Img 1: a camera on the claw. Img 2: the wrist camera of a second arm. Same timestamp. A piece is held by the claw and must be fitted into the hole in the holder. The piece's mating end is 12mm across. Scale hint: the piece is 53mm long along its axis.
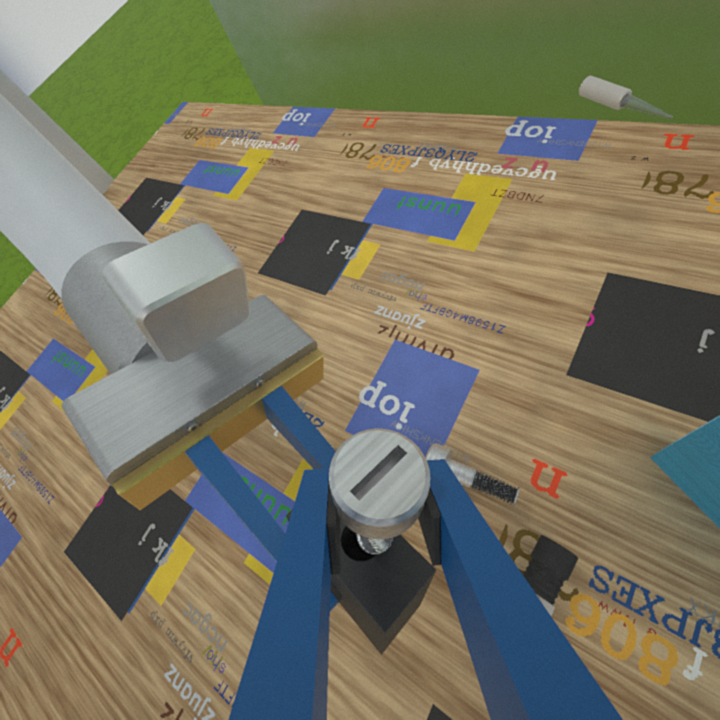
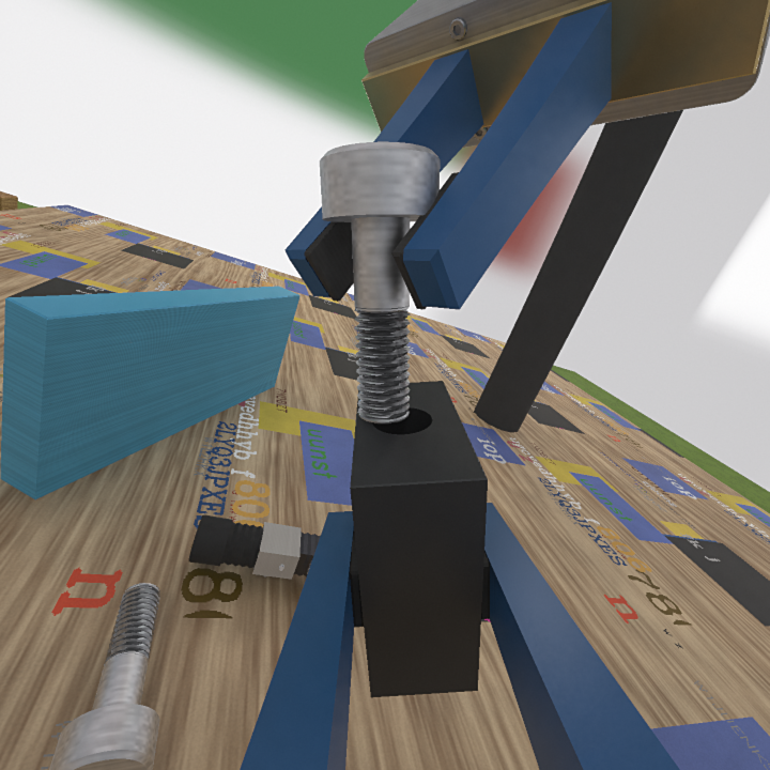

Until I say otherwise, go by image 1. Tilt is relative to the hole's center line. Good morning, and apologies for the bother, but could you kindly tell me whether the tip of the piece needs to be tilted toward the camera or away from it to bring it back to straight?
Toward

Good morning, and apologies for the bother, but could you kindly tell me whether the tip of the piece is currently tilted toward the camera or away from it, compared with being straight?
Away

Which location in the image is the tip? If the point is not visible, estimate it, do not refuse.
(374, 535)

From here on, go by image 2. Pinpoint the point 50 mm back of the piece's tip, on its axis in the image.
(379, 172)

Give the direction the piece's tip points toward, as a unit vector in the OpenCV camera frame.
[0.02, 0.95, 0.31]

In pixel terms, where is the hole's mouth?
(402, 420)

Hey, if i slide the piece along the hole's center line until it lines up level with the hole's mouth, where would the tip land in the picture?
(384, 416)

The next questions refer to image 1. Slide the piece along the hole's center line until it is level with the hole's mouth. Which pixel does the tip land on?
(374, 535)

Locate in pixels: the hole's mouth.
(361, 539)

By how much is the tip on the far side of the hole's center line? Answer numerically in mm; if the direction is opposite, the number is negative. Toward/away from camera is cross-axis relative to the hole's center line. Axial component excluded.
1

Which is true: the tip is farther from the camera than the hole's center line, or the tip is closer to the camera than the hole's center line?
Farther

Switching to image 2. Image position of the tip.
(383, 414)

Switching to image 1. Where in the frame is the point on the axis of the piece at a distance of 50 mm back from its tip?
(379, 476)

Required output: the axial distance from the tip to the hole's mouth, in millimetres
1 mm

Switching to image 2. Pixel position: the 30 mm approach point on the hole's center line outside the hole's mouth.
(396, 284)
